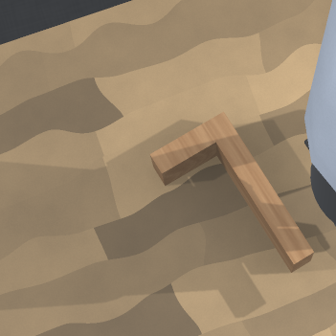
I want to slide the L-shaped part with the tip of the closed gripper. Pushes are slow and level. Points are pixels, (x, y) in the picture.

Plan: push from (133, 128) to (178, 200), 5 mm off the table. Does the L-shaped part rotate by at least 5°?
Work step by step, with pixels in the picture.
In the picture, it goes mostly down.
The center of mass is at (237, 182).
The push's line passes left of the center of mass.
Pushing down, left of the center of mass, turns it counterclockwise.
Answer: Yes.
